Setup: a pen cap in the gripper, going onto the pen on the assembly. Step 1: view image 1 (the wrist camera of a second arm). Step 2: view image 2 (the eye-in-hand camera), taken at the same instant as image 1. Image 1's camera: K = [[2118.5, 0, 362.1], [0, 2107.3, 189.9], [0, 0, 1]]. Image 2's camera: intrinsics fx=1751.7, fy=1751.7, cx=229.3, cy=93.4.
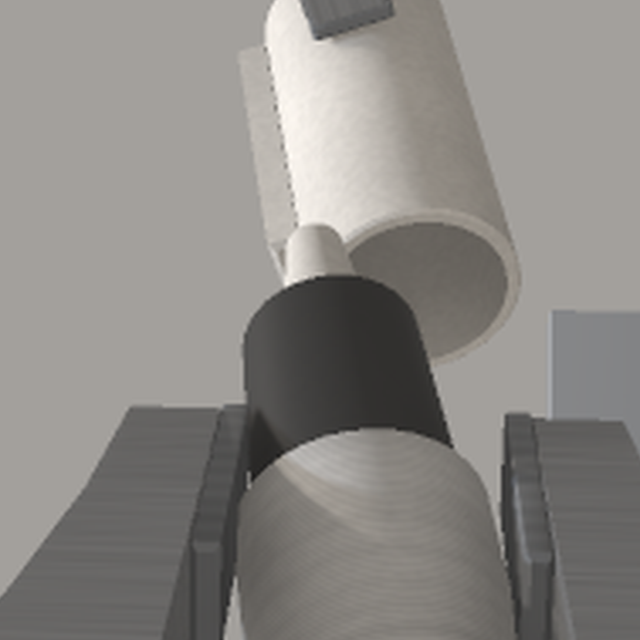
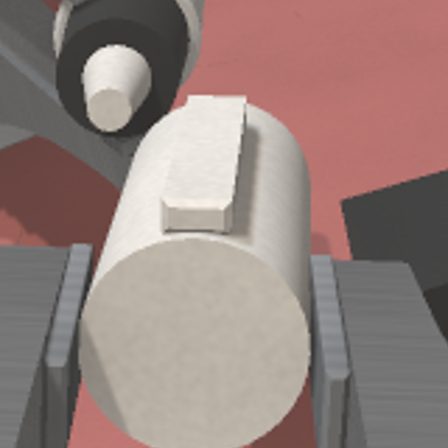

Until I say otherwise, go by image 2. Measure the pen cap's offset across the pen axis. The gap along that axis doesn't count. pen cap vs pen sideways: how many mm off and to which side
10.5 mm, right

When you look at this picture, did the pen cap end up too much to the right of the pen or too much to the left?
right

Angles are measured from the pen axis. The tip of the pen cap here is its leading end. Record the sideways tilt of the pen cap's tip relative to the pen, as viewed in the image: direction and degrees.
Right, 2.6°

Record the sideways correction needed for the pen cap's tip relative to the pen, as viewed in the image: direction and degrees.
Left, 2.6°

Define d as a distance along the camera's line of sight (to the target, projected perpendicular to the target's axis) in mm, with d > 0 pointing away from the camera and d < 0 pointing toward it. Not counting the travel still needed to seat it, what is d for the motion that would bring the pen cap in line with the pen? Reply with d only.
-4.4

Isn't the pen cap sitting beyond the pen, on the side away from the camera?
Yes

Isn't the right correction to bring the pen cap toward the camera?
Yes
